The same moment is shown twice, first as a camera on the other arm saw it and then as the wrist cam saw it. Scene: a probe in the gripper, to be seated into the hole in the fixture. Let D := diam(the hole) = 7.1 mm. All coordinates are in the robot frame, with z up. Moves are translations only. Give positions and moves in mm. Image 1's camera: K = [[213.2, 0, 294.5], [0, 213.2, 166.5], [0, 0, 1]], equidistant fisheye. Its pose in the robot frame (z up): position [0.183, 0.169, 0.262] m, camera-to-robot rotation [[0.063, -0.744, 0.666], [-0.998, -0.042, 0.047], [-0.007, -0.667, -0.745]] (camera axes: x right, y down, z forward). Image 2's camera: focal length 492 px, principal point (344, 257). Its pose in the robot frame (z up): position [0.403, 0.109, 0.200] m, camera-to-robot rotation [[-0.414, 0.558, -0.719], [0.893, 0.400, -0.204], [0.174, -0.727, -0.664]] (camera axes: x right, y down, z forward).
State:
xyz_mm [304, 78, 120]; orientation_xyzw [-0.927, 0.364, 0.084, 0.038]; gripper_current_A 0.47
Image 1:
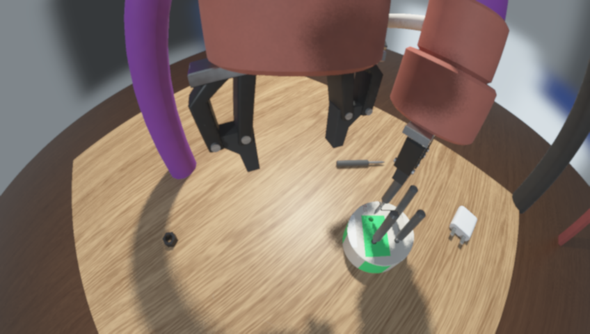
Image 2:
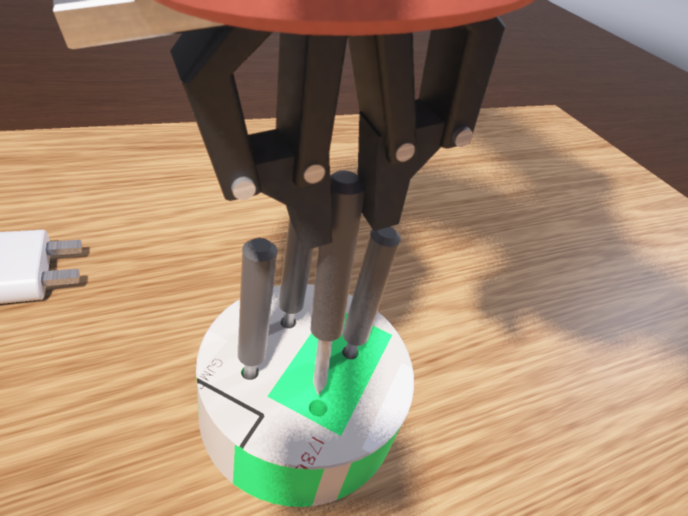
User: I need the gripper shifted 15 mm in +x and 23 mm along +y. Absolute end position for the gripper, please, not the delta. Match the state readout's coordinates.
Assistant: [319, 101, 120]
